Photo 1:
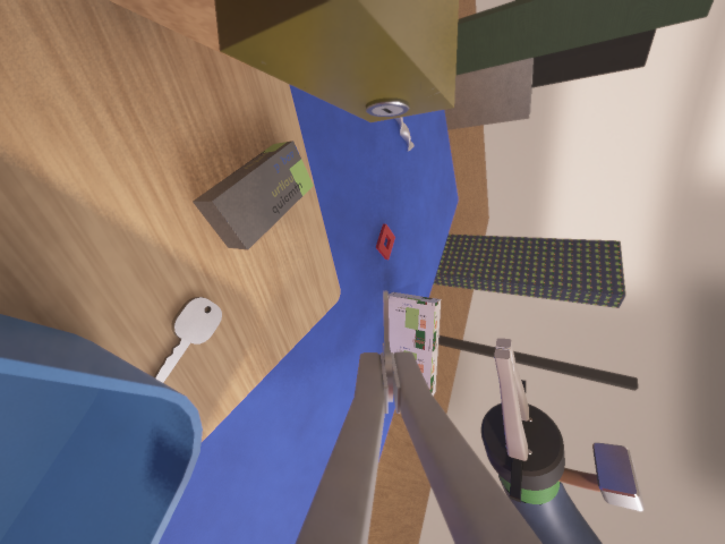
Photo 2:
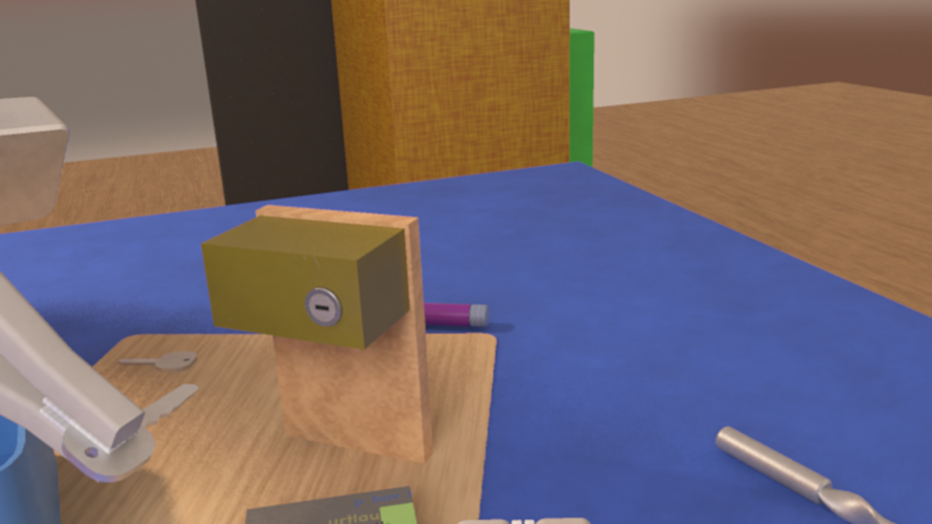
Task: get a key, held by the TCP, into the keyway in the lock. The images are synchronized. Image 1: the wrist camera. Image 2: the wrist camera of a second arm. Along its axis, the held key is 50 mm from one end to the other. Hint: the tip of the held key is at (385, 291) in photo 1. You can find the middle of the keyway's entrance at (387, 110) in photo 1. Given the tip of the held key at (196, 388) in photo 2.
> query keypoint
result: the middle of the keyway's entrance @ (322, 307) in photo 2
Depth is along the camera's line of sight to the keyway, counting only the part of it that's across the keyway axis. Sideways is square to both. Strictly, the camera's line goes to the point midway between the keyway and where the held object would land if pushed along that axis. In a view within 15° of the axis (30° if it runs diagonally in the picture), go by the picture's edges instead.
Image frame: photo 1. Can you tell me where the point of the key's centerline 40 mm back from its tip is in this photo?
(387, 374)
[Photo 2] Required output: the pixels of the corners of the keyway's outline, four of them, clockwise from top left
(314, 304), (328, 306), (329, 311), (315, 309)
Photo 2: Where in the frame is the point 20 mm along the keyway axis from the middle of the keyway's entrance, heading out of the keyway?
(295, 327)
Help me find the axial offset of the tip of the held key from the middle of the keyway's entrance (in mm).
74.3 mm
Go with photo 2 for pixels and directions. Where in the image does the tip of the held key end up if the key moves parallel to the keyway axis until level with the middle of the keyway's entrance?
(314, 305)
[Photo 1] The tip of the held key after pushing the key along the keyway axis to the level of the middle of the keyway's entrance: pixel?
(384, 107)
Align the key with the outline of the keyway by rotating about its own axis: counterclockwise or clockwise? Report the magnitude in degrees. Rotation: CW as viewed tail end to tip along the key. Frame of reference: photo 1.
Counterclockwise, 31°
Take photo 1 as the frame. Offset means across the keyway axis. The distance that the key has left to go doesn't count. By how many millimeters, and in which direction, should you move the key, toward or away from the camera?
3.6 mm away from the camera
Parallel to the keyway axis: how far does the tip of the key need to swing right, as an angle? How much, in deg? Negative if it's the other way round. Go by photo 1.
1
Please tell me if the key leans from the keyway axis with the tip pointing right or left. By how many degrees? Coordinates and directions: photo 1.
Left, 1°
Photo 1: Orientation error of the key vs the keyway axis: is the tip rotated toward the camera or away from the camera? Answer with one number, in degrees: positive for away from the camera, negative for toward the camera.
1
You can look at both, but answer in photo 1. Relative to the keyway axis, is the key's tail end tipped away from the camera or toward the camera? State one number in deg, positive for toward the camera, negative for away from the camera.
1
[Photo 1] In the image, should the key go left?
No
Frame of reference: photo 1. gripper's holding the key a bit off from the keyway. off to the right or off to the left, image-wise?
to the left
